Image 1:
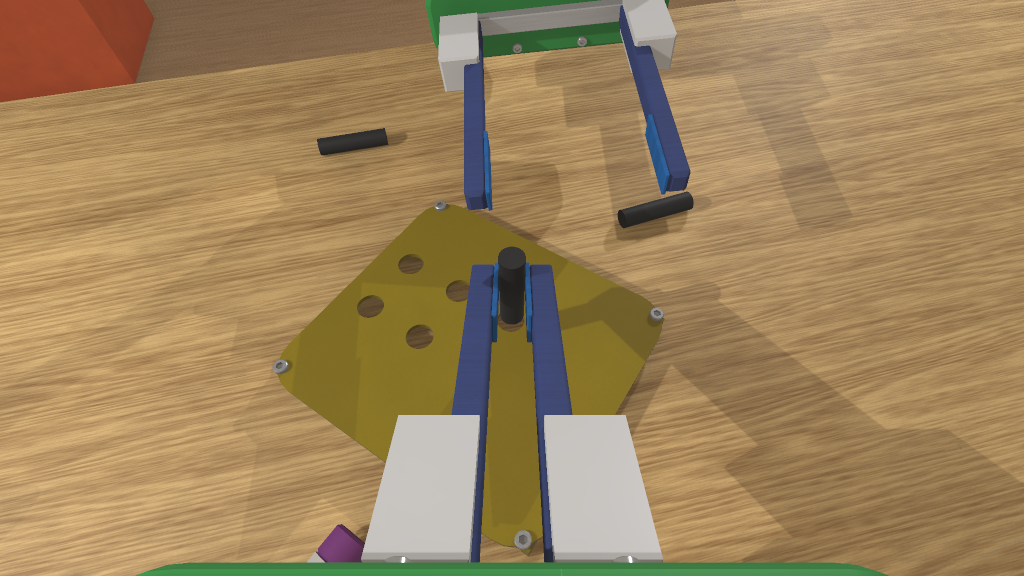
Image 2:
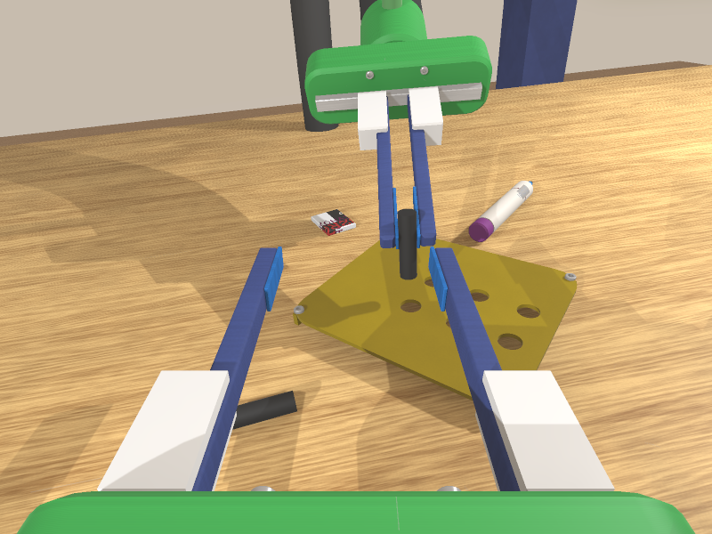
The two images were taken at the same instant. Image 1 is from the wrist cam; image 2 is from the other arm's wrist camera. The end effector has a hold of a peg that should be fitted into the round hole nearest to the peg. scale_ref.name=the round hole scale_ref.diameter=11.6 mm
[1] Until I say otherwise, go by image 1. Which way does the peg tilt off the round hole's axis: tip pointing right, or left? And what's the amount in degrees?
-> 1° left
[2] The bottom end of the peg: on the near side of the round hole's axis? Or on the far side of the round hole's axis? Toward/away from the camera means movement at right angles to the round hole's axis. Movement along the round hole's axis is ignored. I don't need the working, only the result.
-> Near side
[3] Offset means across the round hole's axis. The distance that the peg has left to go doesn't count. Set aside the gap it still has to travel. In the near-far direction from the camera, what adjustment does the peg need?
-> Move it farther from the camera.
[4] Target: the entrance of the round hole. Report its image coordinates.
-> x=510, y=319
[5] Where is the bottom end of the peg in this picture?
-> x=512, y=314
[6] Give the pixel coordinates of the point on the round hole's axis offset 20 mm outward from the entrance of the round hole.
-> x=510, y=293
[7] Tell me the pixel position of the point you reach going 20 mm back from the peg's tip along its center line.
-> x=512, y=286
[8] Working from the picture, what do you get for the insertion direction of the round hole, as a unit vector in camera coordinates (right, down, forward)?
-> [0.01, 0.57, 0.82]
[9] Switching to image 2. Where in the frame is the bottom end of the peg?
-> x=408, y=275
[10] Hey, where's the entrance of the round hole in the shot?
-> x=410, y=305
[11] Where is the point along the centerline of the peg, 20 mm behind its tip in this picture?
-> x=407, y=242
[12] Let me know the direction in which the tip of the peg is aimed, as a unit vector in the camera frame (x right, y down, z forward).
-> [0.08, 0.85, 0.51]
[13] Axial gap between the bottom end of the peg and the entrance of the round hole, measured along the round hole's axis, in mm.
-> 15.5 mm
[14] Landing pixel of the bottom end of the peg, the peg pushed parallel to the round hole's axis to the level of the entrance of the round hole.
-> x=408, y=298
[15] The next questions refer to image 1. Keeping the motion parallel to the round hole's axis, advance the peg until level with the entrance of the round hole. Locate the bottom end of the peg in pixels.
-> x=512, y=333
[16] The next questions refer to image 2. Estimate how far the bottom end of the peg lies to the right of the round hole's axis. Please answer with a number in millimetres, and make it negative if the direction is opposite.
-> -1.0
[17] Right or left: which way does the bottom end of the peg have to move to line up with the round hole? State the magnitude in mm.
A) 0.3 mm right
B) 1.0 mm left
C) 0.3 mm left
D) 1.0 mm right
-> D
